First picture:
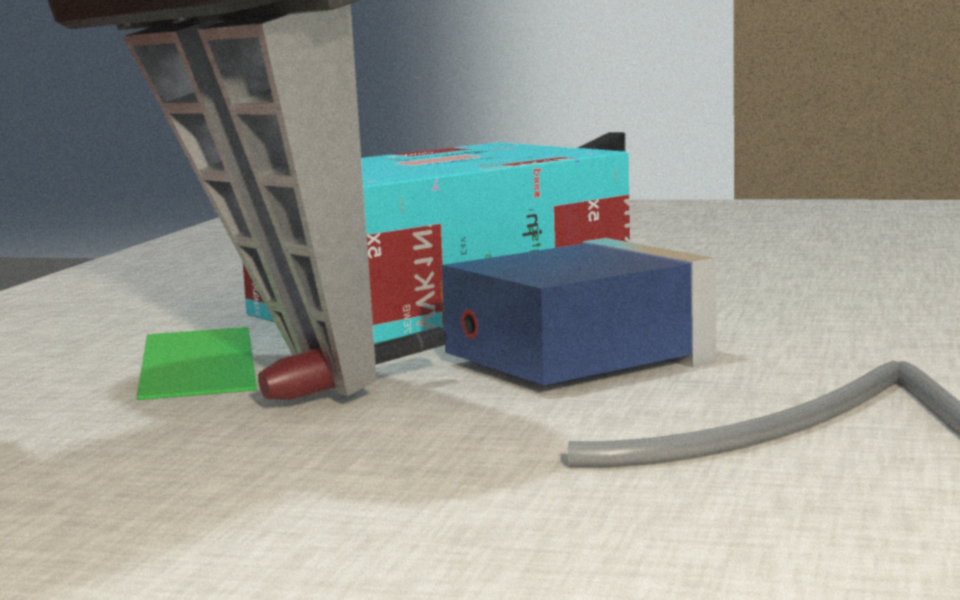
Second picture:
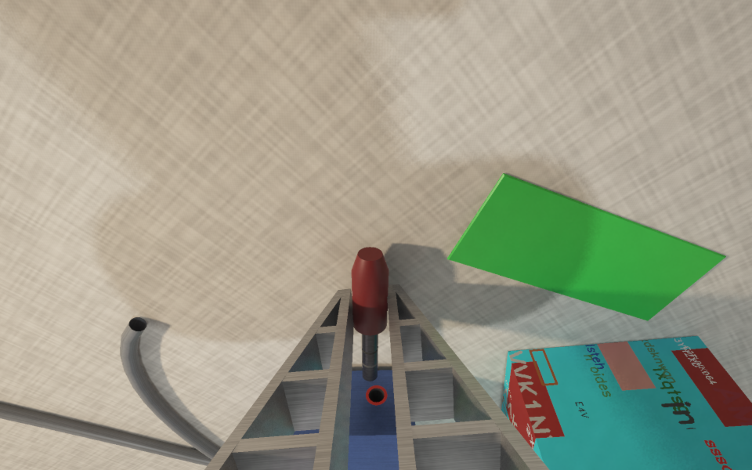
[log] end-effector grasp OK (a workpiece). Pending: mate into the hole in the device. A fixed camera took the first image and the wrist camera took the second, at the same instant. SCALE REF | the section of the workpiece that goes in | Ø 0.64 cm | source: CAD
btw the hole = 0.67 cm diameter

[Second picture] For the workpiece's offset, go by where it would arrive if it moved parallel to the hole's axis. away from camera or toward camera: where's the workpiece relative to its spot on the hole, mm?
away from camera, 1.6 mm
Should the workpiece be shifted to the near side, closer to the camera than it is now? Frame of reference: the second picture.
Yes
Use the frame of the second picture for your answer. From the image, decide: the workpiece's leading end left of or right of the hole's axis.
left
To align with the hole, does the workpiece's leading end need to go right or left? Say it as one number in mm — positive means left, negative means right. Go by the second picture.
-2.3
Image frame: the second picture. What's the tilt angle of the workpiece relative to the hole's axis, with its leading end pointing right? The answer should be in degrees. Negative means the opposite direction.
-2.5
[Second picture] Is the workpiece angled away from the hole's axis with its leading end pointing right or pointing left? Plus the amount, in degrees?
2.5° left
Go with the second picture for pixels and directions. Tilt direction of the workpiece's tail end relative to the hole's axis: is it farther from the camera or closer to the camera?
farther
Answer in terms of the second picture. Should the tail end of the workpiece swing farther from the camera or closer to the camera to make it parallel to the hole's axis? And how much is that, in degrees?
5.5° closer
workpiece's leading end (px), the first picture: [443, 335]
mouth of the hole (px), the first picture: [469, 324]
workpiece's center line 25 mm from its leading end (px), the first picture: [372, 355]
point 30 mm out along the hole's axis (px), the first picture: [387, 338]
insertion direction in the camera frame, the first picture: [0.83, -0.14, 0.53]
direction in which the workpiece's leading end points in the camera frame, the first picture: [0.85, -0.23, 0.48]
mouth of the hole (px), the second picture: [376, 395]
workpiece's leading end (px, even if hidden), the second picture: [369, 376]
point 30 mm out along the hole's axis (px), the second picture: [374, 351]
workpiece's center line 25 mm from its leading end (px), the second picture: [370, 332]
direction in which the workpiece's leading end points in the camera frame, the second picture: [0.00, 0.85, 0.53]
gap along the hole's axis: 11.5 mm
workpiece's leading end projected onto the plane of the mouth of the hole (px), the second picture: [370, 392]
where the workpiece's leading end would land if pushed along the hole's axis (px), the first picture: [473, 329]
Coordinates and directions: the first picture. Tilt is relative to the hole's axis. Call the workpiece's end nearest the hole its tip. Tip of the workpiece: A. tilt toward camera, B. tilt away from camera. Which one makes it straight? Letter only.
B
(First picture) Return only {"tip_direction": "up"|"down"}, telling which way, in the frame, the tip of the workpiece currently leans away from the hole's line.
{"tip_direction": "up"}
